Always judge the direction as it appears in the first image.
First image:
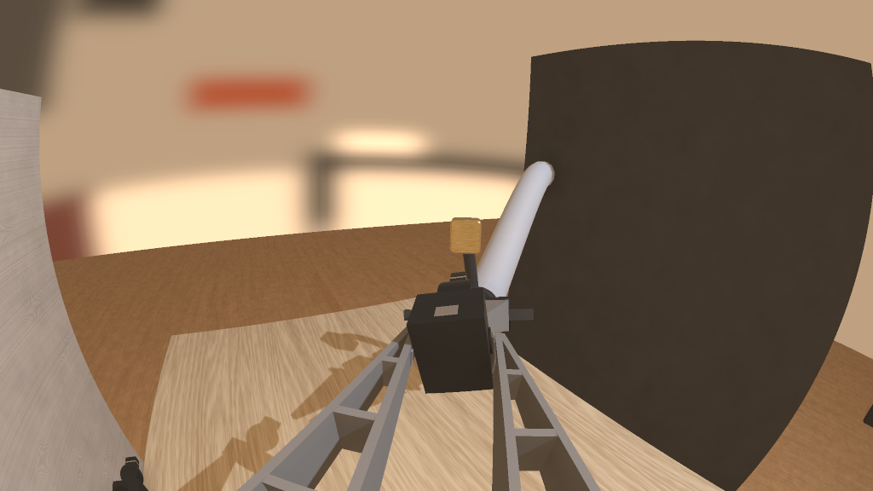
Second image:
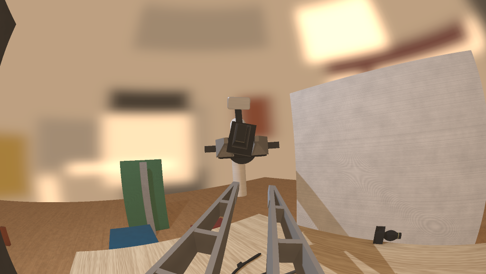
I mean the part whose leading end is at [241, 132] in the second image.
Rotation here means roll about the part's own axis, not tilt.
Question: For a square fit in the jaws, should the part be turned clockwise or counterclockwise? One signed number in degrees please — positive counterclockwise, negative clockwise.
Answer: -14
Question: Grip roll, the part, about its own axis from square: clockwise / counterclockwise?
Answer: counterclockwise
